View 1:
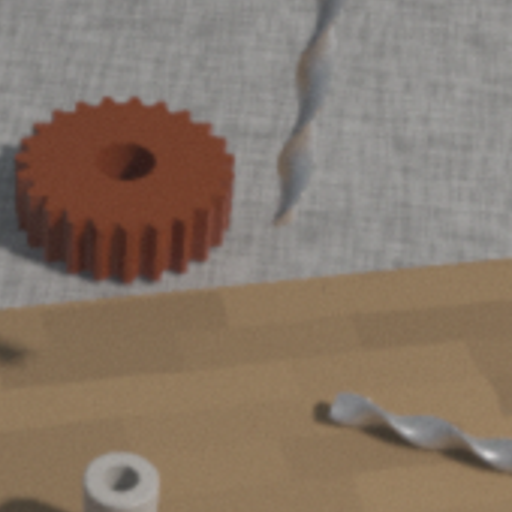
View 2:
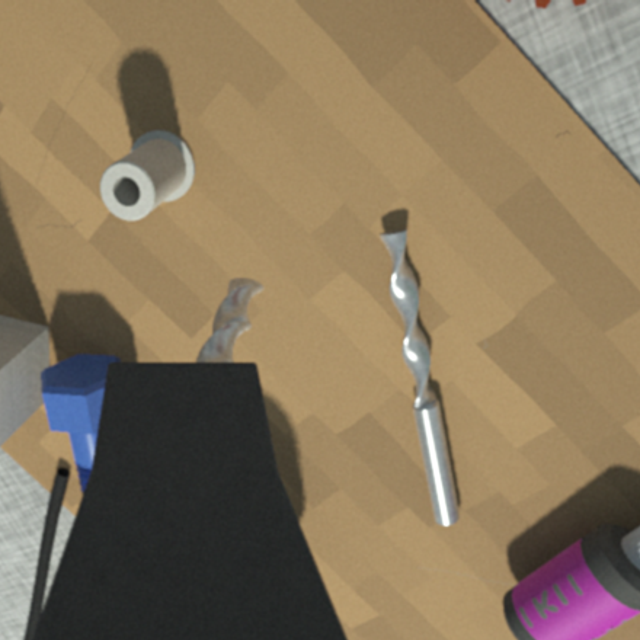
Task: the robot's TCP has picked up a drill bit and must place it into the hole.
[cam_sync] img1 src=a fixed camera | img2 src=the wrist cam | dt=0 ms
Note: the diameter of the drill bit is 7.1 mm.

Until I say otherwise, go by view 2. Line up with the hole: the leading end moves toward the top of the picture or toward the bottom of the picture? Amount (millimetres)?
up, 2.9 mm

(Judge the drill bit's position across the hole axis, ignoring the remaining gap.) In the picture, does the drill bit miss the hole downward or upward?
It misses downward in the picture.

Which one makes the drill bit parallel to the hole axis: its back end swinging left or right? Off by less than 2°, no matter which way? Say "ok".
left

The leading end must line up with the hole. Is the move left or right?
left

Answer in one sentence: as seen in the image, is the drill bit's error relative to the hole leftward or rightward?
Its error is rightward.
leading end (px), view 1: [283, 219]
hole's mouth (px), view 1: [121, 478]
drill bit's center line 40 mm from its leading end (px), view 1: [326, 17]
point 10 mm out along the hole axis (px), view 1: [123, 441]
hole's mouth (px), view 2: [126, 191]
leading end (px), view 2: [246, 285]
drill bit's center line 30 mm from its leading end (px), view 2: [221, 352]
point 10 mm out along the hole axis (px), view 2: [109, 204]
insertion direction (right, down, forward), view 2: [0.35, -0.51, 0.78]
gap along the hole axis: 38.3 mm
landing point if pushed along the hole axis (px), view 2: [293, 224]
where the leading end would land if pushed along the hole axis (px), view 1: [263, 371]

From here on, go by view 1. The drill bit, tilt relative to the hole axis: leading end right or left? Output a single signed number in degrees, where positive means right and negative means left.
-4
